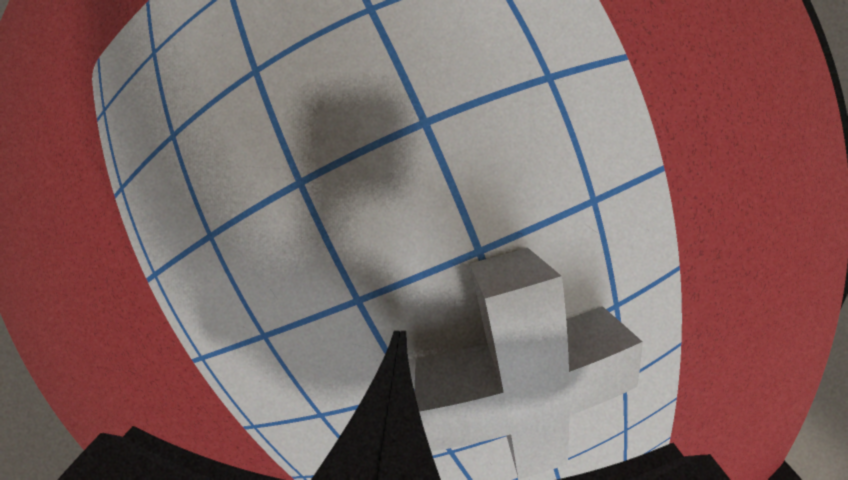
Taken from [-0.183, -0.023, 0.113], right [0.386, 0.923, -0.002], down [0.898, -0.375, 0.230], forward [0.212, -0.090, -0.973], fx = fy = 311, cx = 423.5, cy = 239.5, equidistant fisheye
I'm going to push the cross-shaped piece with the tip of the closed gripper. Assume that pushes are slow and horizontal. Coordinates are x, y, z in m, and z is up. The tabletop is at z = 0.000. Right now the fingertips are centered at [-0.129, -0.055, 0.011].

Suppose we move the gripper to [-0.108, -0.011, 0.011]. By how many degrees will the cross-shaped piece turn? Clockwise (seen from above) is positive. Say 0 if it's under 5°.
19
